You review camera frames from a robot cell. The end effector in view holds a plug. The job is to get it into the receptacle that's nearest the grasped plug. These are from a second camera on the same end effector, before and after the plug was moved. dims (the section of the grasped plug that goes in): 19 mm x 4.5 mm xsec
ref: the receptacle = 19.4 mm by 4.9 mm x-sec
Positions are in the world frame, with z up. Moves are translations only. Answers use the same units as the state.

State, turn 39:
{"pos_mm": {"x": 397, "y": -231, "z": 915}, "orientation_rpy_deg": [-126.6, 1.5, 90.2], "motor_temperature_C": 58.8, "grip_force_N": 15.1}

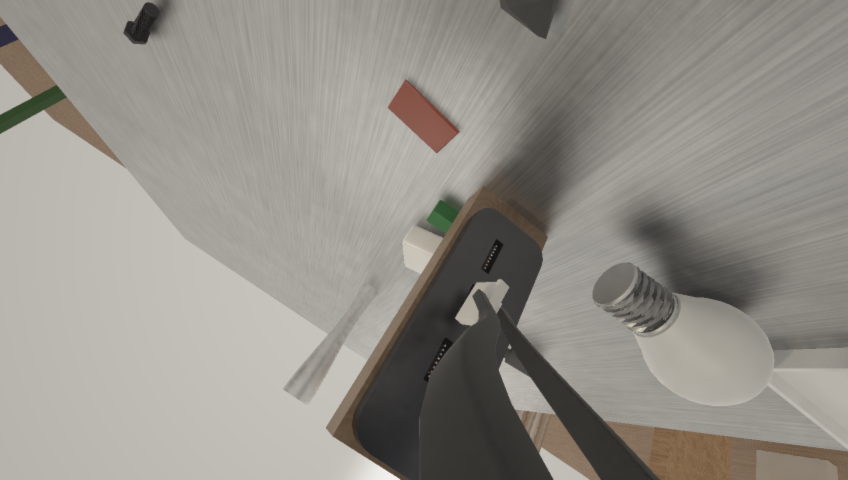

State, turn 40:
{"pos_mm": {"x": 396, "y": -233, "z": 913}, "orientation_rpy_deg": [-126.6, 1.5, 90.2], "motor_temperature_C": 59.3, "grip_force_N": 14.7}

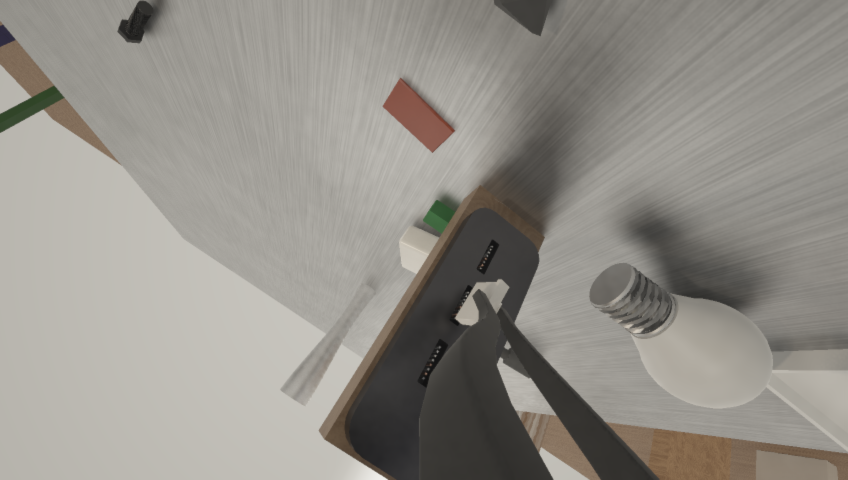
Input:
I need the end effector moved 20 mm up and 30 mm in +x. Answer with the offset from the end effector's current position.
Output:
{"x": 30, "y": 0, "z": 20}
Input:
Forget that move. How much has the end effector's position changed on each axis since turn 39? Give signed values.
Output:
{"x": -1, "y": -2, "z": -2}
